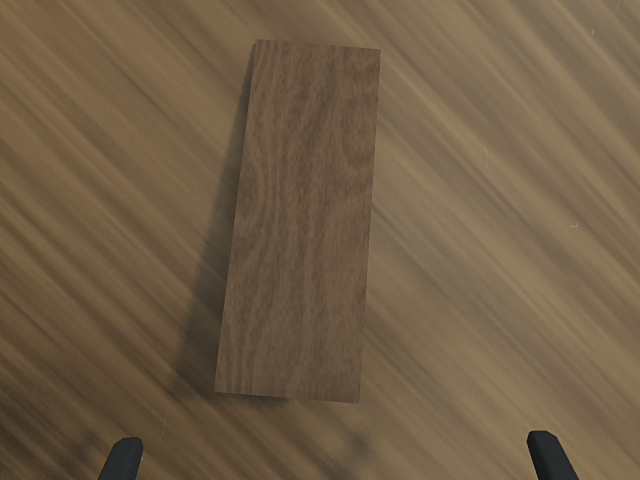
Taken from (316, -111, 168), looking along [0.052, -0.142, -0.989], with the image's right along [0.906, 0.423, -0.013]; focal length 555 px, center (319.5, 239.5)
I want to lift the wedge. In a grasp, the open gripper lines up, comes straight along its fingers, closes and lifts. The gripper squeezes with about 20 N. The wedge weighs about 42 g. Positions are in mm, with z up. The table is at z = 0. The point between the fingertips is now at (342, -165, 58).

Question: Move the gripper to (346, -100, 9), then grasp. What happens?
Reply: A finger hits the wedge on the way in.

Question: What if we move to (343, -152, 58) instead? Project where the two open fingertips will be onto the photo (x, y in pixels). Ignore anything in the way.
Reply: (168, 392) and (559, 385)

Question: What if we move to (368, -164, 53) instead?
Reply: (256, 471) and (623, 465)

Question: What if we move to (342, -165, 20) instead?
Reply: (186, 374) and (479, 369)
